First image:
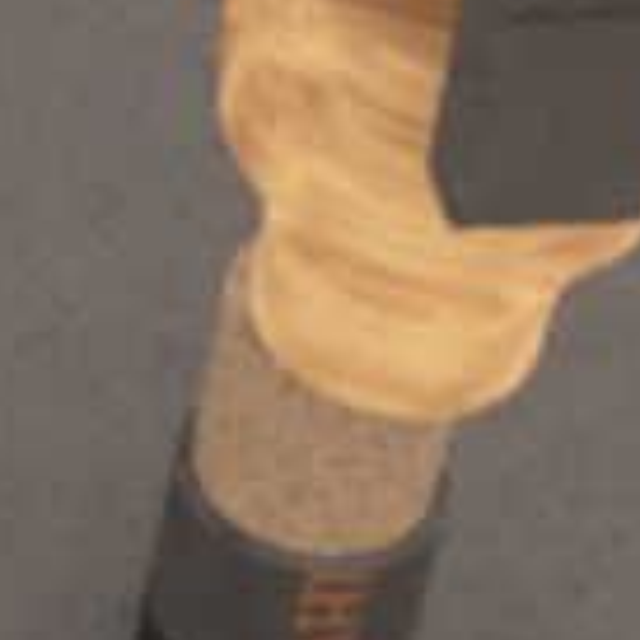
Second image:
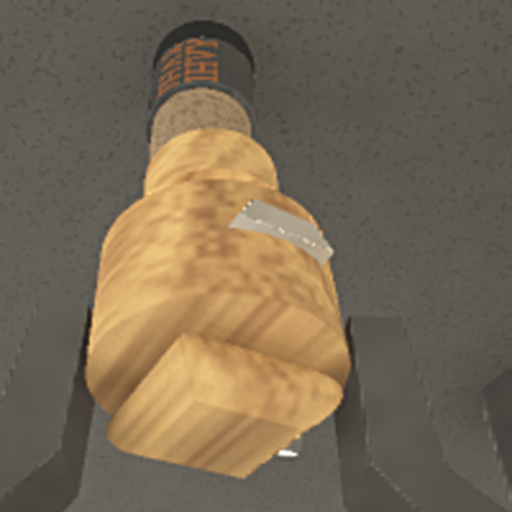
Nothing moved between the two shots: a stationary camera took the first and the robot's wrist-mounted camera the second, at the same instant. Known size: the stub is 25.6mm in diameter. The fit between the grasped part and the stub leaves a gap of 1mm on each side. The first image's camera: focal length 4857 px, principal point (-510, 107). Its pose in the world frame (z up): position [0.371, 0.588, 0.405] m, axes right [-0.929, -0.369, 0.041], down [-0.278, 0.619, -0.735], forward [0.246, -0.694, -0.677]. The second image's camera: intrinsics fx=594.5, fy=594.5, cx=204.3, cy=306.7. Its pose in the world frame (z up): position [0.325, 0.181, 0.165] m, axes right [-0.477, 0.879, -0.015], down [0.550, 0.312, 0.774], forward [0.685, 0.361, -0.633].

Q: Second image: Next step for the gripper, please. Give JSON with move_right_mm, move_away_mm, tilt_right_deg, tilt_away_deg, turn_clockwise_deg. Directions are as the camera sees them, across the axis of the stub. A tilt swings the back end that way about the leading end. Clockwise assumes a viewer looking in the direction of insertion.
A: {"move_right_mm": -2.5, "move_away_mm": 3.8, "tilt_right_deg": -2, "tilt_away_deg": 1, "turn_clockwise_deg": 0}
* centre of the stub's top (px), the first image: (349, 304)
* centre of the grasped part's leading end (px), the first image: (393, 311)
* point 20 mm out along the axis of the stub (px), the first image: (381, 163)
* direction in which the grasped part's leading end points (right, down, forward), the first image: [-0.06, 0.71, 0.70]
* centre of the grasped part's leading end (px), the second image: (210, 185)
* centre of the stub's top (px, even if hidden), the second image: (199, 194)
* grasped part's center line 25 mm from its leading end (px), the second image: (213, 263)
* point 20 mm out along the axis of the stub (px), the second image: (198, 255)
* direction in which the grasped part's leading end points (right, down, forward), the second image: [-0.02, -0.76, 0.65]
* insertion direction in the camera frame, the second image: [0.01, -0.77, 0.63]
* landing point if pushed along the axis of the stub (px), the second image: (210, 181)
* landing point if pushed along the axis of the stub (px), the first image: (391, 319)
